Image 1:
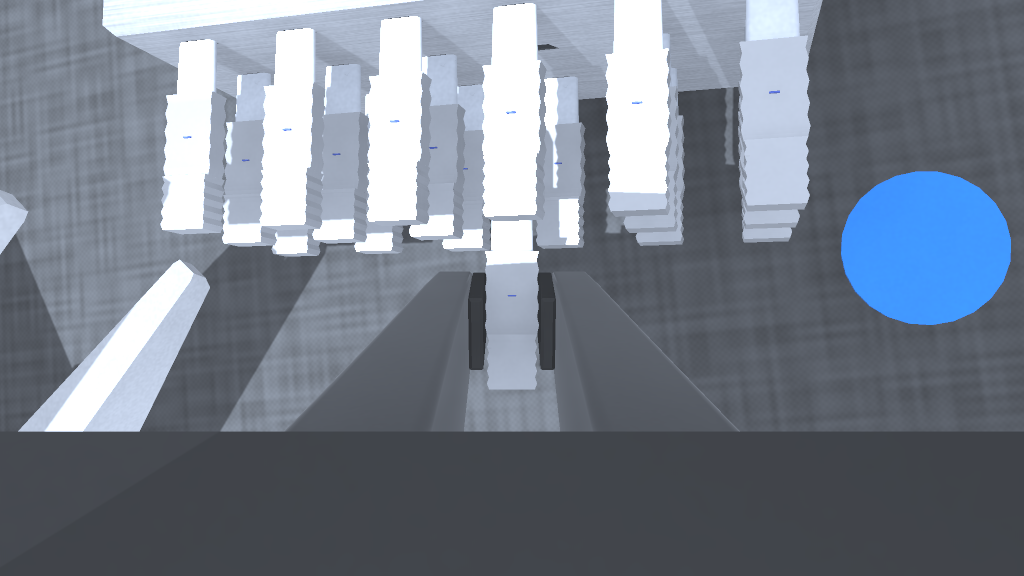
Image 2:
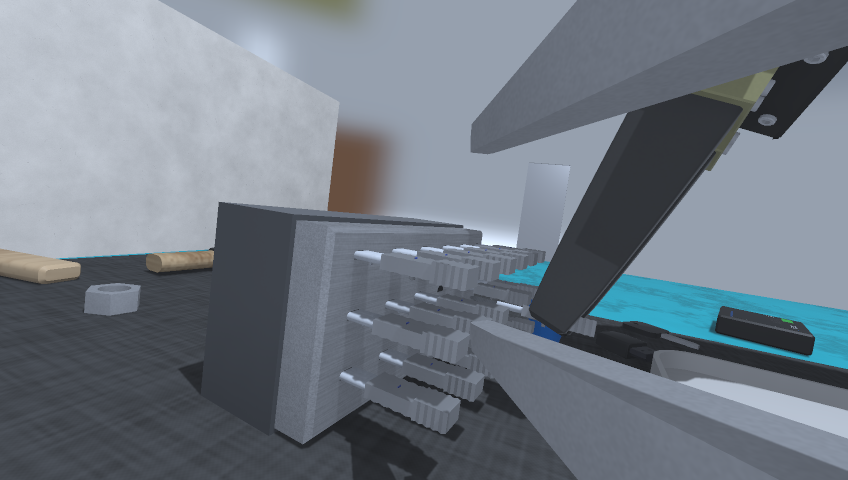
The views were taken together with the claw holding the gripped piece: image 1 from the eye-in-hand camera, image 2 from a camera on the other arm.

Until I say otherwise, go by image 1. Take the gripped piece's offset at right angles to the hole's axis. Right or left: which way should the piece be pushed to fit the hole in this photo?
It should be pushed to the right.

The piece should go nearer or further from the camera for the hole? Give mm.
Nearer, 0.7 mm.

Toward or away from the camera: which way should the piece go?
Toward the camera
